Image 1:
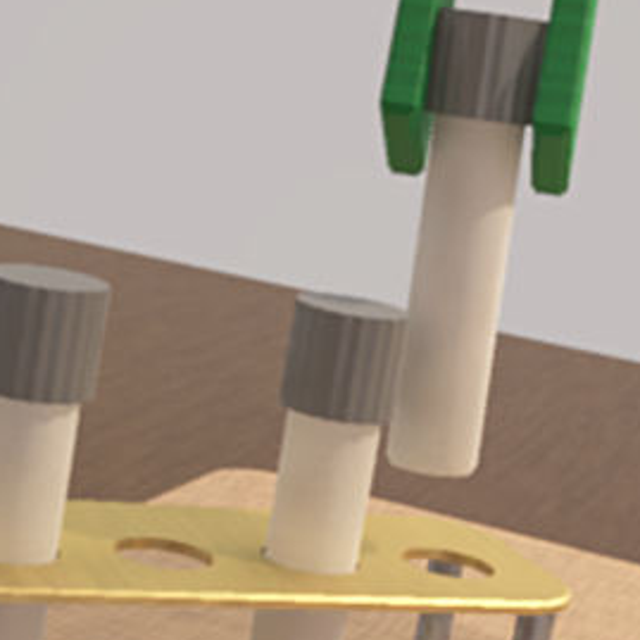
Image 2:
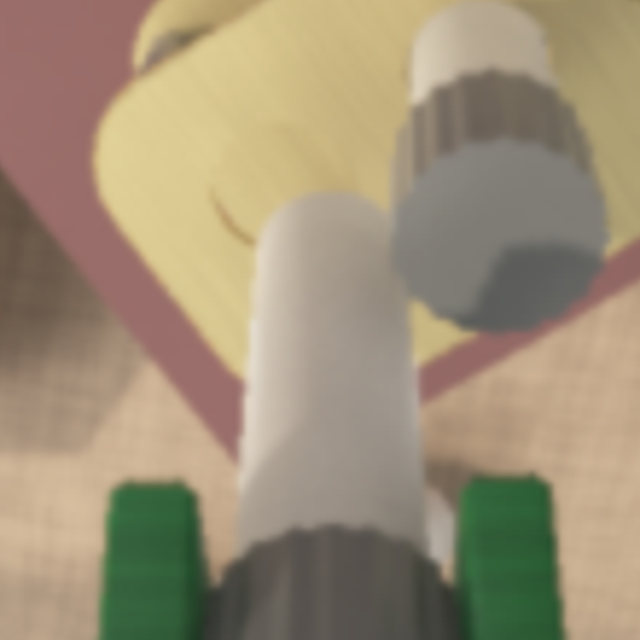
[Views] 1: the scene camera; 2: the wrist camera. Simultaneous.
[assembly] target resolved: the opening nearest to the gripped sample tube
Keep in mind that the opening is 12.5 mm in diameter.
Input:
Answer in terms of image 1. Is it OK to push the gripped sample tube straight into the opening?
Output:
Not yet. Swing the gripped sample tube's rear end 2° right and 3° closer to the camera, pivoting on its leading end. Shift the gripped sample tube 4 mm right. Then guide it straight in.
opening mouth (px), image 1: (447, 563)
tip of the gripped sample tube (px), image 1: (430, 466)
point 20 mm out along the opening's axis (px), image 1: (474, 415)
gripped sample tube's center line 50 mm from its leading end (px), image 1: (485, 85)
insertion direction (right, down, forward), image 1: [-0.17, 0.97, 0.15]
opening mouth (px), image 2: (283, 189)
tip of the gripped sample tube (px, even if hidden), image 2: (331, 250)
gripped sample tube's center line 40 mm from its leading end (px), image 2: (332, 562)
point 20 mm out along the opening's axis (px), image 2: (267, 295)
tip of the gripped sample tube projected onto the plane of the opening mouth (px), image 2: (336, 188)
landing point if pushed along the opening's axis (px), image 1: (414, 556)
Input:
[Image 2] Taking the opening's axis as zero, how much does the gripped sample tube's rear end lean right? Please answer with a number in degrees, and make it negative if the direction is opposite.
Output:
3
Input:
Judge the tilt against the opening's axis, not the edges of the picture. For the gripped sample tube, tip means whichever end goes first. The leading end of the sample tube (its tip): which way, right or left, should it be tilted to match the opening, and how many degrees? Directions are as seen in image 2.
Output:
Right, 3°
